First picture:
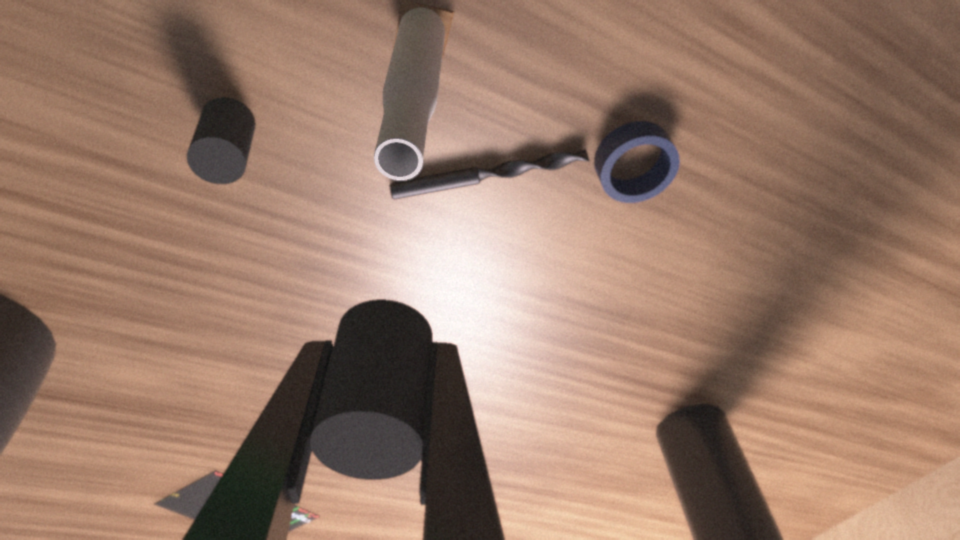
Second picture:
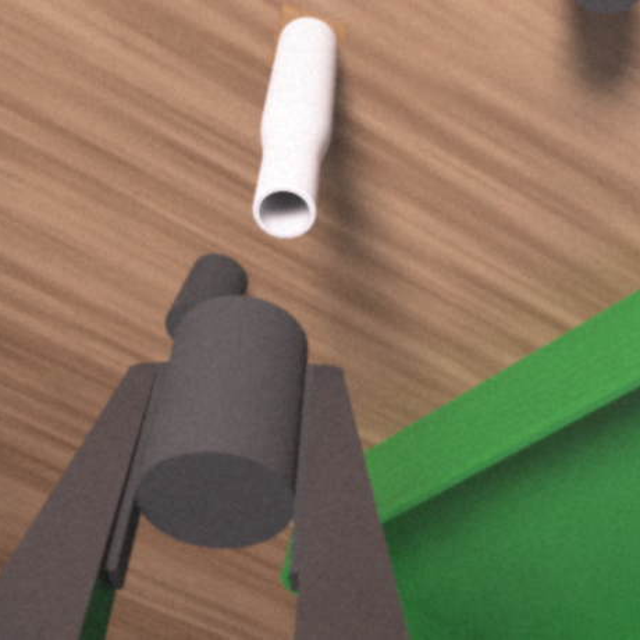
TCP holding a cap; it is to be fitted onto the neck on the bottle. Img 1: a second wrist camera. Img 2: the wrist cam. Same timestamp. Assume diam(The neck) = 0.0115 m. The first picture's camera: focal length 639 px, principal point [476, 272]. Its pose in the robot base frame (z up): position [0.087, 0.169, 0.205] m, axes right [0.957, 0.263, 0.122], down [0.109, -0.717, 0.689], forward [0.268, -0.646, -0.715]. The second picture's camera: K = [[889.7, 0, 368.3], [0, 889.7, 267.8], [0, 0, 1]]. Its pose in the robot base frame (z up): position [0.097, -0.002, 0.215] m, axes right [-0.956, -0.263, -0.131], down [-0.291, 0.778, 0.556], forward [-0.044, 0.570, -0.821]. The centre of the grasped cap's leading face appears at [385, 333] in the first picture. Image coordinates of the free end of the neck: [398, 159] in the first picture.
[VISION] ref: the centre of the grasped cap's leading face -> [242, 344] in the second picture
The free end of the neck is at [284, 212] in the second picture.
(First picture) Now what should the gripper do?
Tilt the cap's tail end 3° away from the camera, pivoting on its leading end. Shift the cap 3.4 mm left and 8.4 mm toward the camera. Then push it straight on.
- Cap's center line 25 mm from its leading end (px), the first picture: [367, 444]
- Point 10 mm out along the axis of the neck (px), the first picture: [393, 184]
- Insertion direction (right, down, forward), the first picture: [0.01, -0.67, 0.74]
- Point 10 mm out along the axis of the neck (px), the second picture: [279, 243]
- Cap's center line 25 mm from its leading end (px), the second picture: [216, 499]
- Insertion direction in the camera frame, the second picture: [0.00, -0.59, 0.81]
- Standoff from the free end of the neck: 46.6 mm
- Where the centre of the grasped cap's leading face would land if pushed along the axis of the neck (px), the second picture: [272, 170]
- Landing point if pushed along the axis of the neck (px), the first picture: [407, 191]
